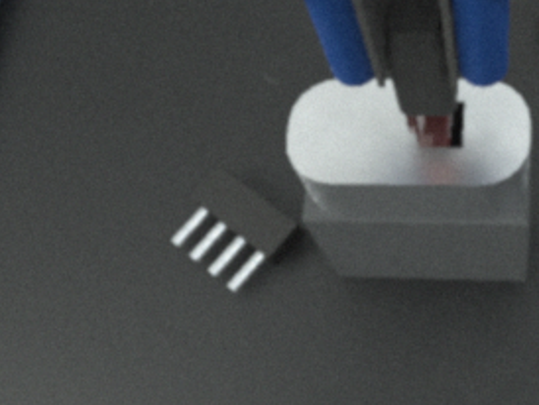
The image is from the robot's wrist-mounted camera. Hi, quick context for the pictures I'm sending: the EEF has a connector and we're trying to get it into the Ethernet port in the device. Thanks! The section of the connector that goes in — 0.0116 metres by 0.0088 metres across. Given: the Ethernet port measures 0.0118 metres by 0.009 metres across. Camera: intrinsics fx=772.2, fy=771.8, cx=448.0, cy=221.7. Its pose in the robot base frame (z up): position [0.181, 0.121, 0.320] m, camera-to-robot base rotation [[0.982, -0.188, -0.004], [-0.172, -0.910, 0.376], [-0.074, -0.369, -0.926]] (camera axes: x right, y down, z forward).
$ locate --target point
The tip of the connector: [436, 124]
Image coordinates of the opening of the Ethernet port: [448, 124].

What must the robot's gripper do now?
Shift the connector 2.7 mm right and 1.4 mm to the far side. Then guide it straight in.
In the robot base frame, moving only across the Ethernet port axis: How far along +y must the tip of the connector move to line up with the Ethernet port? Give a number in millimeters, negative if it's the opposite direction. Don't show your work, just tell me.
+1.3
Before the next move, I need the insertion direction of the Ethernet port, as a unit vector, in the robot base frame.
[0.00, 0.00, -1.00]
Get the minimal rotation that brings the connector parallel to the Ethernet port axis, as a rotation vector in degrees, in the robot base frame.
[0, 0, 0]
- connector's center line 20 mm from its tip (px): [426, 73]
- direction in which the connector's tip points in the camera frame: [0.07, 0.37, 0.93]
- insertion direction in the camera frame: [0.07, 0.37, 0.93]
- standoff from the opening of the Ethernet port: 3.4 mm
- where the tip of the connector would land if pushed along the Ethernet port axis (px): [437, 131]
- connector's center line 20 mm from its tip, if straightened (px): [426, 73]
